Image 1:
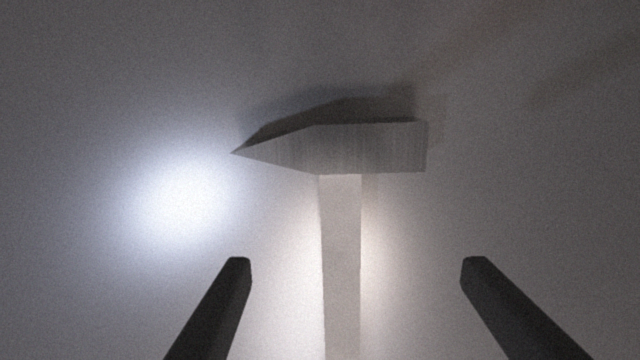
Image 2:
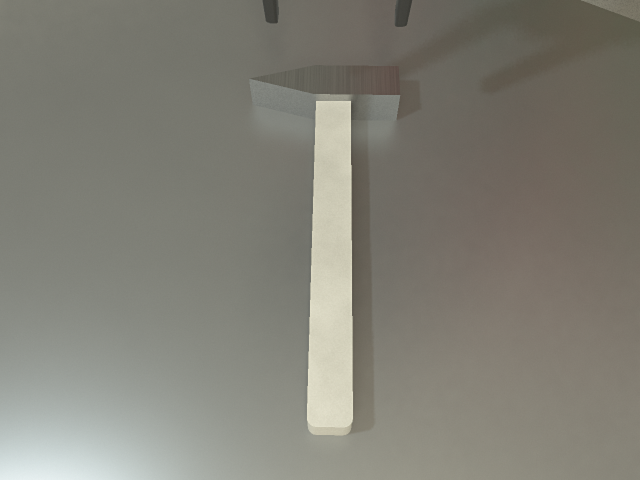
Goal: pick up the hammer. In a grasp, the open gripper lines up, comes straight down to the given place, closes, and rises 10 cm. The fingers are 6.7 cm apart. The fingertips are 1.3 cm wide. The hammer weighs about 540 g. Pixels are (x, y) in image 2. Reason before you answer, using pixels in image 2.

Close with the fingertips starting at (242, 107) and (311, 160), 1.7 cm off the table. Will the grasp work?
Way in: a finger hits the hammer at (314, 165).
Answer: No.
